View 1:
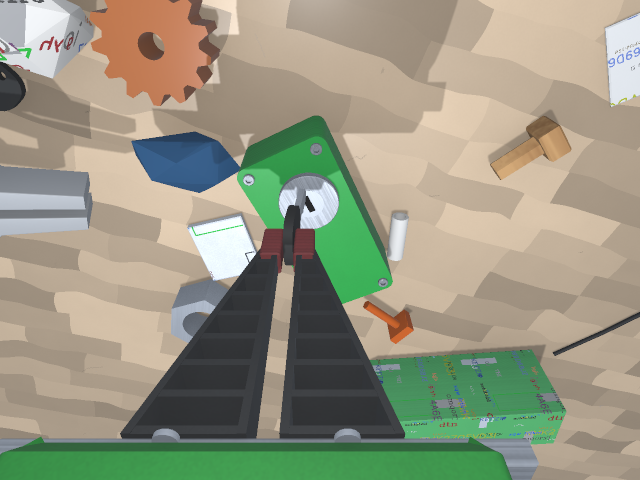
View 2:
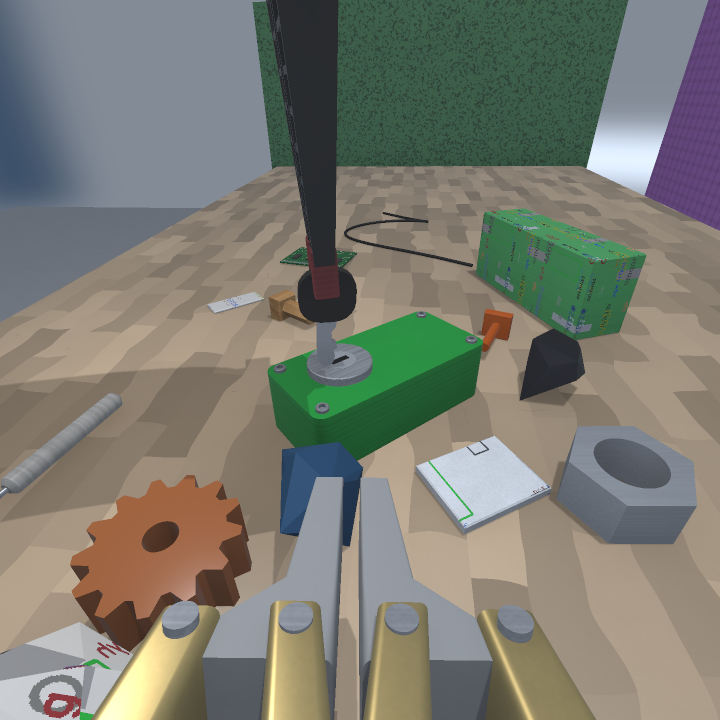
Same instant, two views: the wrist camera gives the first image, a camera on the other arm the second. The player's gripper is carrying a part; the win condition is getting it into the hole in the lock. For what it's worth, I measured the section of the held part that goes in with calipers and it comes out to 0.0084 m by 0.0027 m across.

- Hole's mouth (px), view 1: [308, 204]
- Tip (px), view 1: [303, 193]
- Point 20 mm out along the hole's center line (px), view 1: [308, 226]
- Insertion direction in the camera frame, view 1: [-0.01, -0.55, 0.83]
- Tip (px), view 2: [327, 363]
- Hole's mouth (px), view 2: [339, 359]
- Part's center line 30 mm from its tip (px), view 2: [327, 303]
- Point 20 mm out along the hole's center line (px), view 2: [337, 319]
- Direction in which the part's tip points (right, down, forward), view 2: [-0.05, 0.79, 0.62]
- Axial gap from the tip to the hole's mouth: 0.4 mm
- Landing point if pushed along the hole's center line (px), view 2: [327, 364]
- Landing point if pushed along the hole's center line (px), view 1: [303, 193]
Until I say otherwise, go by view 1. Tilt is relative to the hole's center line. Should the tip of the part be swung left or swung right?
It should be swung left.
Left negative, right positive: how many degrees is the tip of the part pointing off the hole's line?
6°
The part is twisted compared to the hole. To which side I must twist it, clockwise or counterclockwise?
Counterclockwise
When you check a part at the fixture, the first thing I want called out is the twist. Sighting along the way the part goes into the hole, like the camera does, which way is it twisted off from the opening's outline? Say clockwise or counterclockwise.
clockwise
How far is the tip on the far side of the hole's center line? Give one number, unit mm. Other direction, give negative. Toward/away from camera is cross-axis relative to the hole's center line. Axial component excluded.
-5.8
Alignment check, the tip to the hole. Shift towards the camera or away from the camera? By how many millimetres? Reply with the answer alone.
Away, 5.8 mm
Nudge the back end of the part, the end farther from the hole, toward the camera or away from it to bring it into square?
Toward the camera
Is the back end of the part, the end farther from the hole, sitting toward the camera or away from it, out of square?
Away from it
